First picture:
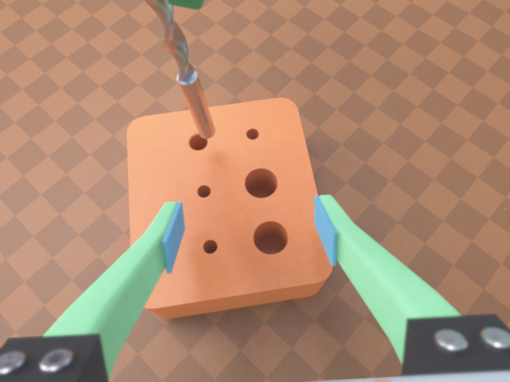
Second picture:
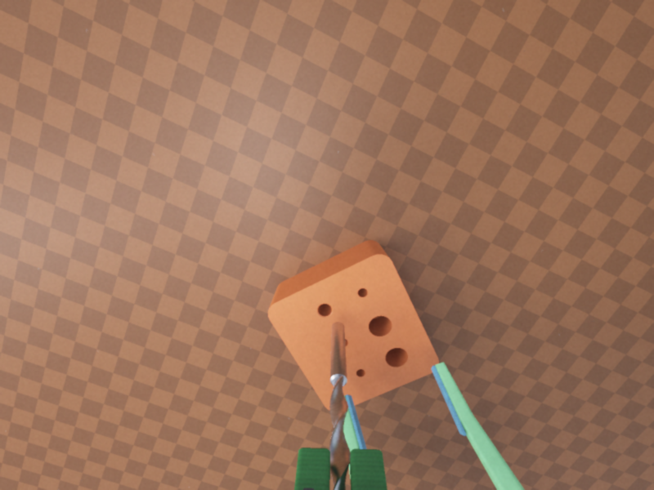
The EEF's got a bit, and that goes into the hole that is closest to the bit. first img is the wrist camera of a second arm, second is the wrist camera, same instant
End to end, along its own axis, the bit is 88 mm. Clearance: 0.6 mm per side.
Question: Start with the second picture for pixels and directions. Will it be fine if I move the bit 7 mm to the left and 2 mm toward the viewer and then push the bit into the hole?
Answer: Not yet. Tilt the bit's back end 2° to the right and 3° toward the viewer, pivoting on its leading end. Then make that move, and push it straight in.
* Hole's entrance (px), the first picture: (198,141)
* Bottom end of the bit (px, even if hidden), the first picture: (207,132)
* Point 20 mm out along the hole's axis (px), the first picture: (191,117)
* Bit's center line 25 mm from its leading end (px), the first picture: (195,99)
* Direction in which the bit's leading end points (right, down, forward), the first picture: [0.07, 0.36, 0.93]
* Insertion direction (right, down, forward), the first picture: [0.02, 0.40, 0.92]
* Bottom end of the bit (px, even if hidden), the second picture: (337,326)
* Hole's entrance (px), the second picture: (324,310)
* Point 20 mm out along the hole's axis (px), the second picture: (324,328)
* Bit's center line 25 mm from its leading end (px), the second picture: (338,357)
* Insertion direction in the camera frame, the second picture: [-0.01, -0.26, 0.96]
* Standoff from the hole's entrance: 15 mm
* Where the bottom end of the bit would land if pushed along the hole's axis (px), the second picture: (336,313)
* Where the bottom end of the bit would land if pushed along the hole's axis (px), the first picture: (211,149)

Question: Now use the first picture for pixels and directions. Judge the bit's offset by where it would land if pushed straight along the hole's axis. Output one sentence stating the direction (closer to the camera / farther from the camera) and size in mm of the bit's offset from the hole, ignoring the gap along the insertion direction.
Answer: The bit is 6 mm closer to the camera.

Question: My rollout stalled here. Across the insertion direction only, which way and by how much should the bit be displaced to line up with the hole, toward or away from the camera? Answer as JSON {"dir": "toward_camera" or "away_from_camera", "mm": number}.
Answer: {"dir": "away_from_camera", "mm": 6}
